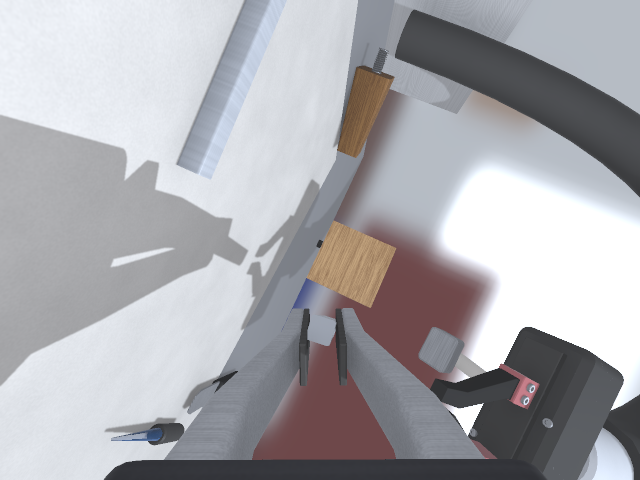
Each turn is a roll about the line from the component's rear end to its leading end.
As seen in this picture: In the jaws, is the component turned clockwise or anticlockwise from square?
clockwise
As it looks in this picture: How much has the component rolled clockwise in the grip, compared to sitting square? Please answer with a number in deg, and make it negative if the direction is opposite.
+18
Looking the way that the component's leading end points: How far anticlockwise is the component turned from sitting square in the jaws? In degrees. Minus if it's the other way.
-18
